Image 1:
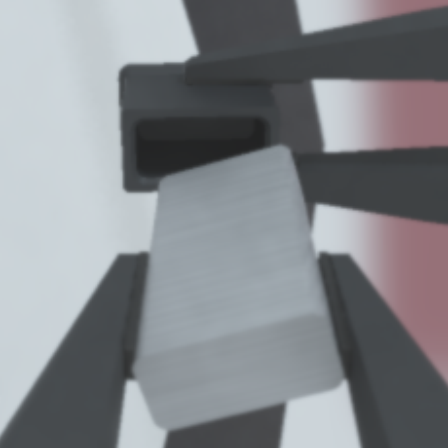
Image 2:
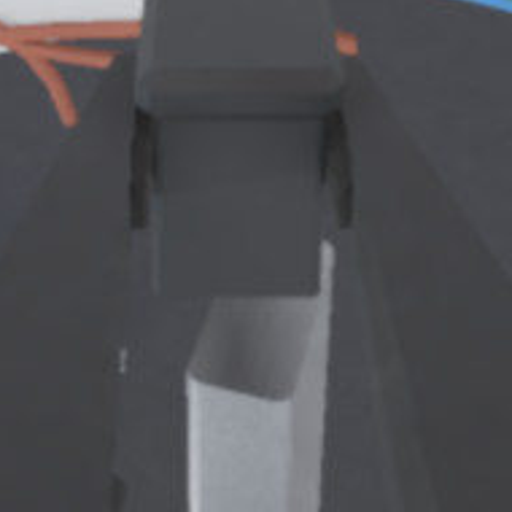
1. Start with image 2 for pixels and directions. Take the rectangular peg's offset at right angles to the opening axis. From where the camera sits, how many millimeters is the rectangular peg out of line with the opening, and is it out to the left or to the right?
3.9 mm, to the right

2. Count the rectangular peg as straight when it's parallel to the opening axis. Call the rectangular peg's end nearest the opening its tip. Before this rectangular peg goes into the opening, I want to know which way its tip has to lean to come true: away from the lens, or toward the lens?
Away from the lens

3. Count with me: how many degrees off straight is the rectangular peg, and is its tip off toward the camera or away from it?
3.5 degrees, toward the camera.

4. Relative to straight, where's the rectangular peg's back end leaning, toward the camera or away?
It's leaning away from the camera.

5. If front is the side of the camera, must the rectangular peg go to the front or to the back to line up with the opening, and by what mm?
To the back, 5.0 mm.
